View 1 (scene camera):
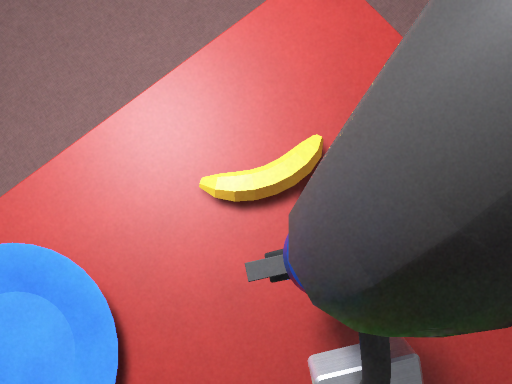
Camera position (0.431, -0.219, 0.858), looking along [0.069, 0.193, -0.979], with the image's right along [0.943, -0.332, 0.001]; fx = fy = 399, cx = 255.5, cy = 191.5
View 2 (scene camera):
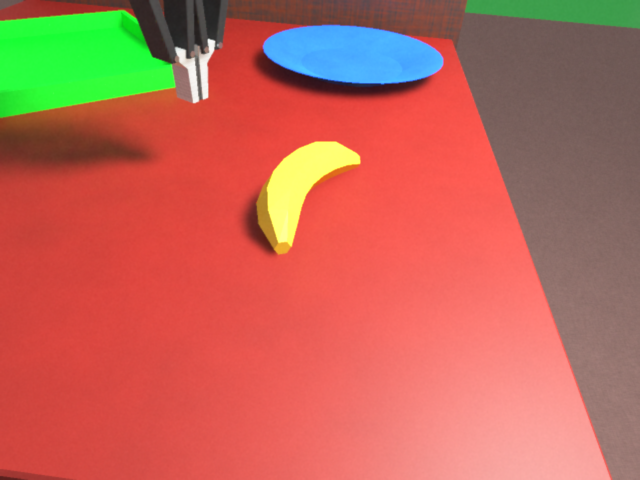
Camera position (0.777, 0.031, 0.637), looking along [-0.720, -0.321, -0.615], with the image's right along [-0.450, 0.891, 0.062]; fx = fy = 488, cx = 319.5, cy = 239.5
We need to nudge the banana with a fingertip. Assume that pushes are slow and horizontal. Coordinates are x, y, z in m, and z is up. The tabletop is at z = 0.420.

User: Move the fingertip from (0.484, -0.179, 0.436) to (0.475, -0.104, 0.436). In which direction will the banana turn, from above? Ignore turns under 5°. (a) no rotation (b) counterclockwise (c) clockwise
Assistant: c
